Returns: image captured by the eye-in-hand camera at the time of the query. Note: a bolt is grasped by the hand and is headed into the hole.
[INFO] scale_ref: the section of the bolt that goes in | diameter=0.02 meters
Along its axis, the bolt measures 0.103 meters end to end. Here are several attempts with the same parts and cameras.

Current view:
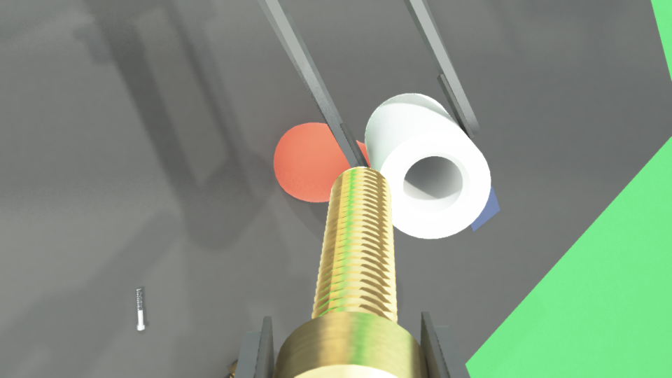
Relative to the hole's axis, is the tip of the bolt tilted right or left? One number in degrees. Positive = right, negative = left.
6
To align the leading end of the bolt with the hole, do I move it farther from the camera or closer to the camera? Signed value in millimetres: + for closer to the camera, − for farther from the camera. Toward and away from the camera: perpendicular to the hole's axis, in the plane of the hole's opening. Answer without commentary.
-9
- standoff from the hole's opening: 6 mm

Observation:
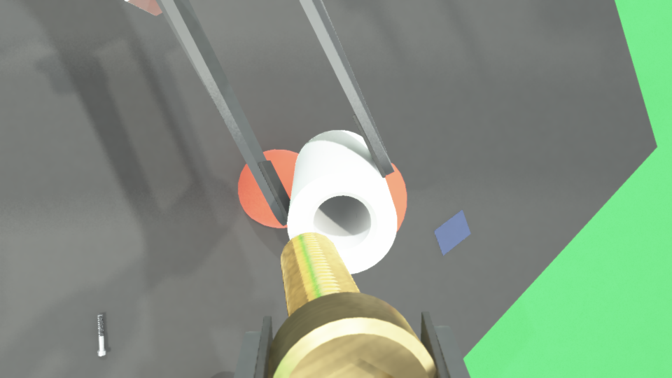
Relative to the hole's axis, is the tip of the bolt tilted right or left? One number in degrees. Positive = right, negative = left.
-6
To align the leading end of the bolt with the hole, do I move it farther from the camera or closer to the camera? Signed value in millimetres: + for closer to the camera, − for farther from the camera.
8
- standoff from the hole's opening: 10 mm

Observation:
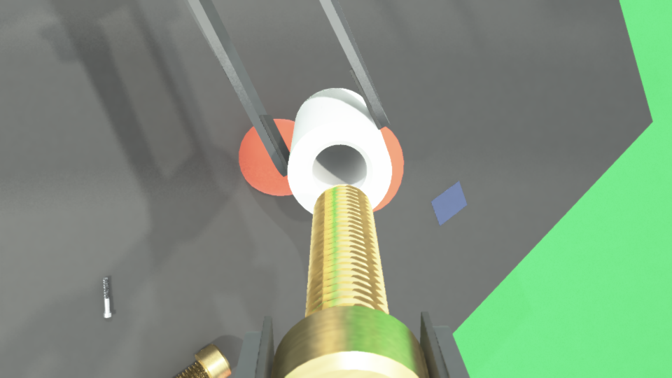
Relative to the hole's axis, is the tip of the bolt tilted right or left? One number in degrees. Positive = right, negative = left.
1
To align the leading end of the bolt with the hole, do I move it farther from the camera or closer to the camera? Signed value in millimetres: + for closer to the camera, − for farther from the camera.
5
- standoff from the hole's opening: 26 mm

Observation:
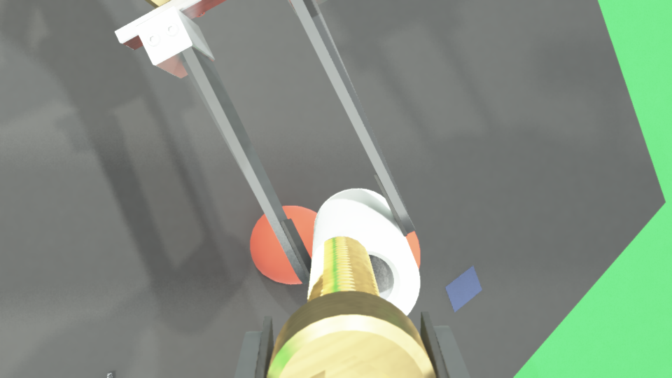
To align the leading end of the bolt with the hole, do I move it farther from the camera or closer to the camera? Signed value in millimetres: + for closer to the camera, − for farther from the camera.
-10
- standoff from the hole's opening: 5 mm

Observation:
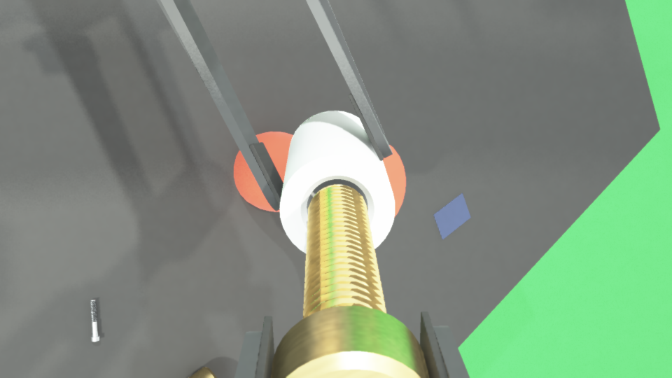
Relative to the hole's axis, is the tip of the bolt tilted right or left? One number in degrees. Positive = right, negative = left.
0
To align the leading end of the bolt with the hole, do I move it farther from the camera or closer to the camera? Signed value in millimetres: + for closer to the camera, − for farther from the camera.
0
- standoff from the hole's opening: 1 mm

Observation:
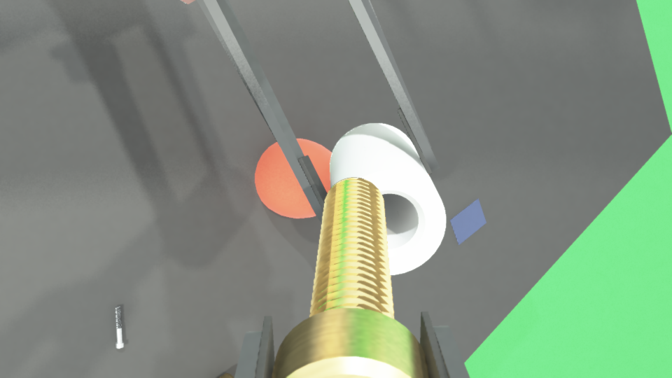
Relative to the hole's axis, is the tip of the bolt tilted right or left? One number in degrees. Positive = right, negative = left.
4
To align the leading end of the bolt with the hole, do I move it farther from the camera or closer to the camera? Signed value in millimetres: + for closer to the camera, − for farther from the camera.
-10
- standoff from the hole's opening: 1 mm
